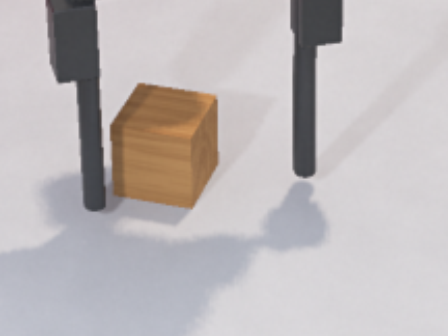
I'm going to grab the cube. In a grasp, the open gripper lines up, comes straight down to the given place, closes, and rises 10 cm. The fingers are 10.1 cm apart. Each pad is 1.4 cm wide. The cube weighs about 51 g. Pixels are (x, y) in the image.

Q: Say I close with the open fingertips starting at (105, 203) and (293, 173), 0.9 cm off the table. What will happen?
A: It slips out as the fingers close.
